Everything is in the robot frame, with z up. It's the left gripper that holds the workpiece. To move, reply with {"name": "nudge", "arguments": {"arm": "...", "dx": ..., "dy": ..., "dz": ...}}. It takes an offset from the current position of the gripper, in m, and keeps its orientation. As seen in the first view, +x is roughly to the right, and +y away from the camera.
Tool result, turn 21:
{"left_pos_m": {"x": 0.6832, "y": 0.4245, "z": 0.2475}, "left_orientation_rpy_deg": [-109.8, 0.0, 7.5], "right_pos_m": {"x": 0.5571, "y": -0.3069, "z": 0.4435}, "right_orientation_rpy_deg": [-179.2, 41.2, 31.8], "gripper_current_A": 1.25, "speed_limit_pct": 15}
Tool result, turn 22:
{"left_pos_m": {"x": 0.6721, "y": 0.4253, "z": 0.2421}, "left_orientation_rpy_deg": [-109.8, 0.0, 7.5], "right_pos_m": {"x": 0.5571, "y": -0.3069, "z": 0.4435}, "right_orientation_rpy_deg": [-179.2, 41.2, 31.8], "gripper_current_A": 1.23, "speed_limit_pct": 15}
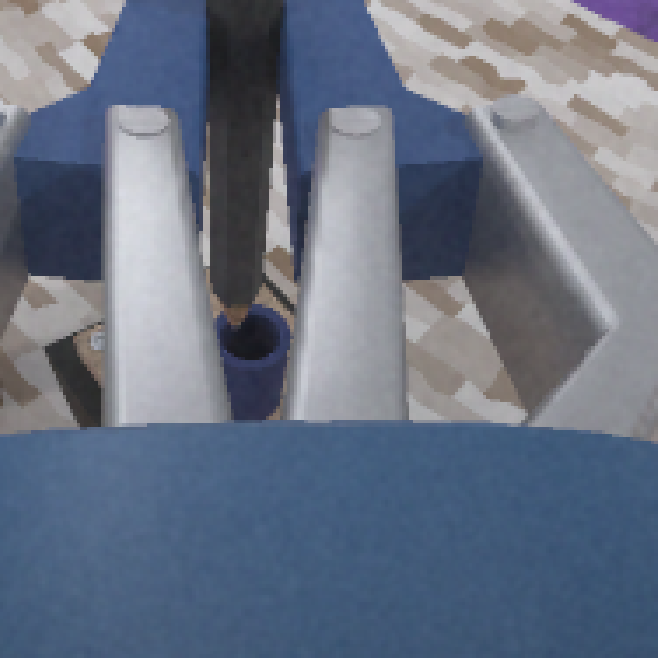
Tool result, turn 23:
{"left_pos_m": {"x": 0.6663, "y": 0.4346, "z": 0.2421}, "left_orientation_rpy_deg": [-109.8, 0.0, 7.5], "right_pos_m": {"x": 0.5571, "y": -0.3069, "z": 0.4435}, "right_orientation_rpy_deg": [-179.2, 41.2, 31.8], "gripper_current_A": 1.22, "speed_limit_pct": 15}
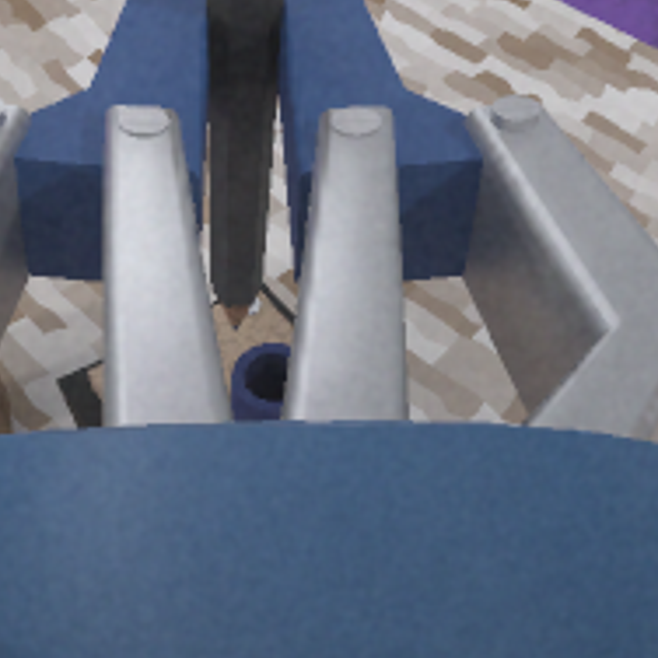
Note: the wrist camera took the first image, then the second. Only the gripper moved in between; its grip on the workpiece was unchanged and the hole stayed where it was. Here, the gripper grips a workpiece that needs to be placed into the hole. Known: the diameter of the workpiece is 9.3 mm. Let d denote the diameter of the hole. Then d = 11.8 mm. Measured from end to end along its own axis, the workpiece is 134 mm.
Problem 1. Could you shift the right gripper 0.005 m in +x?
{"name": "nudge", "arguments": {"arm": "right", "dx": 0.0050, "dy": 0.0000, "dz": 0.0000}}
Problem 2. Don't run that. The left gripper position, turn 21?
{"x": 0.6832, "y": 0.4245, "z": 0.2475}
